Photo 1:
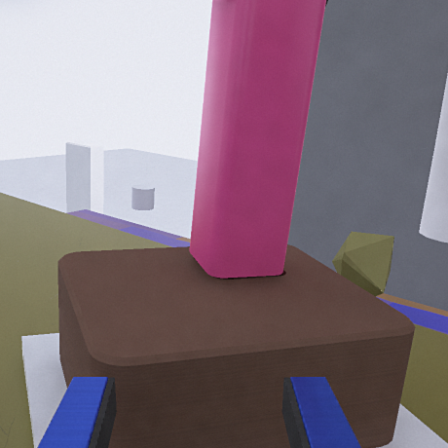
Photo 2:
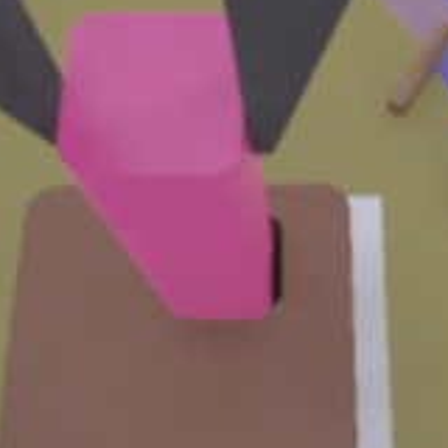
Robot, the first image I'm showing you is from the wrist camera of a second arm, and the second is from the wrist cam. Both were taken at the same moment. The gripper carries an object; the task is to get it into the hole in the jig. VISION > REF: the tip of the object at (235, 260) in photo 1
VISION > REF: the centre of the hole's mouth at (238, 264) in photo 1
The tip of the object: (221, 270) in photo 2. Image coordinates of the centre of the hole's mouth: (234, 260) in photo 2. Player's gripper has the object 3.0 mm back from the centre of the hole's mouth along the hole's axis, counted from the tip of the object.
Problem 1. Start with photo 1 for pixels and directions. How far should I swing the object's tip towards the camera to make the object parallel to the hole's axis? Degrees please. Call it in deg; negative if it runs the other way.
3
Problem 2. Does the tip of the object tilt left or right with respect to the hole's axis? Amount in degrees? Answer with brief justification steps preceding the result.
Tip at (235, 260)
50 mm back along its center line: (251, 124)
If it were straight, that would be at (246, 123)
The difference has a component of 5.4 px right
At about 2.93 px/mm, that's 5.4 / 2.93 = 1.8 mm
Its top leans asin(1.8 / 50) = 2° that way, so its tip points left
So: Left, 2°
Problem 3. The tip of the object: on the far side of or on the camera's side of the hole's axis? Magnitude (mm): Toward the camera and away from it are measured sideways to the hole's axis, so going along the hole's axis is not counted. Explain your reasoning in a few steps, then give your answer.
Photo 1: tip at (235, 260), hole at (238, 264)
Photo 2: tip at (221, 270), hole at (234, 260)
Let g be the gap along the axis, d the offset away from photo 1's camera, and s the offset to the right in photo 1
s ≈ -1.5 mm
In photo 1 it looks 1.3 mm out along the axis: 0.95 g + 0.32 d = 1.3
In photo 2 it looks -4.4 mm across the axis (right is positive): 0.65 d + 0.76 s = -4.4
Solving: g = 3.1 mm, d = -5.0 mm
So: Camera's side, 5.0 mm
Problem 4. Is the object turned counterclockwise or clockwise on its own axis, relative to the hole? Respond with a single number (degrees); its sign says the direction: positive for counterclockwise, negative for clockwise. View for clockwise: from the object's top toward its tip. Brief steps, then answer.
Across its tip, its midline runs from (197, 262) to (270, 259)
Matched to the hole, that would run from (198, 262) to (270, 259)
So it's rolled about 0°
So: 0
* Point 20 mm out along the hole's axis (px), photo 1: (243, 213)
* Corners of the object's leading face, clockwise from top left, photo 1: (186, 247), (255, 245), (287, 274), (211, 278)
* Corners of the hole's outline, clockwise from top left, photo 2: (187, 216), (283, 215), (283, 307), (182, 308)
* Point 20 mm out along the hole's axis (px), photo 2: (226, 235)
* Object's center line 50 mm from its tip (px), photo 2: (198, 210)
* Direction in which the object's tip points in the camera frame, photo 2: [0.00, 0.28, 0.96]
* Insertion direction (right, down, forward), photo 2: [0.01, 0.34, 0.94]
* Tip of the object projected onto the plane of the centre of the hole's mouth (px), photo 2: (222, 273)
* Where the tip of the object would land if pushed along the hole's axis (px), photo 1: (234, 268)
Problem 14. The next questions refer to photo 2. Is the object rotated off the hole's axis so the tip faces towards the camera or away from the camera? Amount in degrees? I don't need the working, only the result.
Away, 4°
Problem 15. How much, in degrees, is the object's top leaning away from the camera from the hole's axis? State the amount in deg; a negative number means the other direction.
-4
